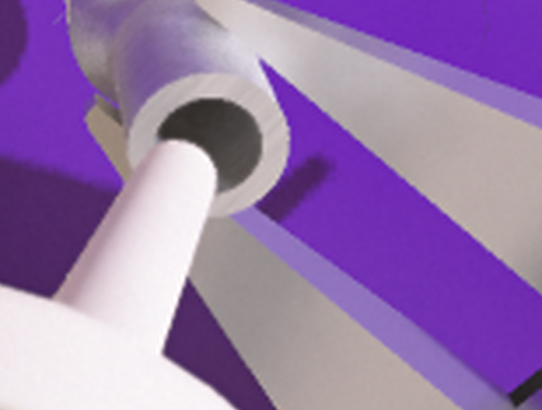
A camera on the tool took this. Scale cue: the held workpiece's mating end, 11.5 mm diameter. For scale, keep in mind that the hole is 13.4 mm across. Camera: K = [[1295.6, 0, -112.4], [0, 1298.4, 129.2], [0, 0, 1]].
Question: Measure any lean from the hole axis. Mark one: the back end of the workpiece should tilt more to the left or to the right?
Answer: right
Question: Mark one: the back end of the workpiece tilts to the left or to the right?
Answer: left
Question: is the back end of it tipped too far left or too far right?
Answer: left
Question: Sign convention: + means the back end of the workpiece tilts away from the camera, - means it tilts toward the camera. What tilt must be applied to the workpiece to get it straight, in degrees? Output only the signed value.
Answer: +6.0
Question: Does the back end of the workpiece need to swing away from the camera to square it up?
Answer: Yes
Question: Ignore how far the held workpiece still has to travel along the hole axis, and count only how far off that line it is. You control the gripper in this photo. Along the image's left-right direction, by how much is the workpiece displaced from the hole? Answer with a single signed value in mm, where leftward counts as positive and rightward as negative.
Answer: +4.5 mm
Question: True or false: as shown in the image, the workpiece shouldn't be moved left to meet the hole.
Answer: True
